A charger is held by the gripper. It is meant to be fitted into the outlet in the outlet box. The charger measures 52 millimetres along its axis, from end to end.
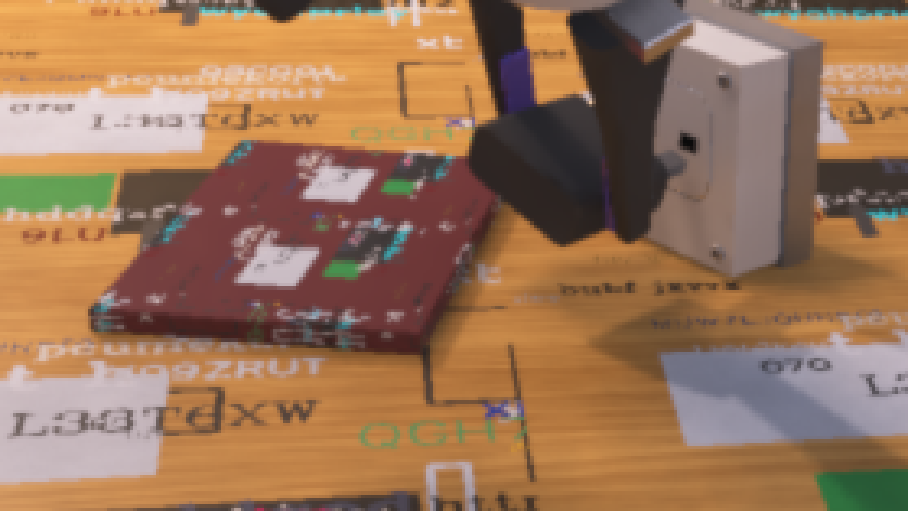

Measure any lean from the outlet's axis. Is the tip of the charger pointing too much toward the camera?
No

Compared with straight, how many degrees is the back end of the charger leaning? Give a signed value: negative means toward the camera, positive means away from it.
-6°

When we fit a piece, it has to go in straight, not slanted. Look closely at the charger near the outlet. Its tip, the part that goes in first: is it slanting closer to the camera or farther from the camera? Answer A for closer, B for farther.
B

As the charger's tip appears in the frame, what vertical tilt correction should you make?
Tip tilted down

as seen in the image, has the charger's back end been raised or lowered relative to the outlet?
it's been lowered.

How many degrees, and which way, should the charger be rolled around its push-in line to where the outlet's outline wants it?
20° counterclockwise.

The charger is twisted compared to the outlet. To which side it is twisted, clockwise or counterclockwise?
Clockwise
